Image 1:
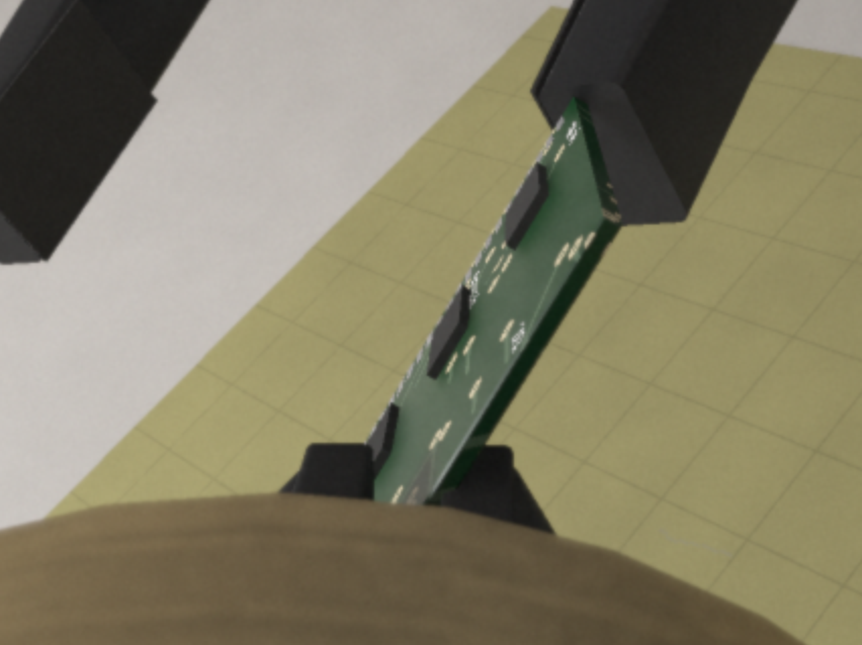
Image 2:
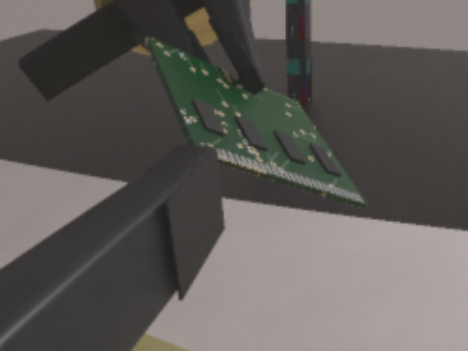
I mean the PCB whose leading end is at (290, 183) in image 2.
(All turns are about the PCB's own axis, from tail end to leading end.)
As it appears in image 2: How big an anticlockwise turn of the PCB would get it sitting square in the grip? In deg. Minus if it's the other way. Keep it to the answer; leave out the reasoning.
-29.6
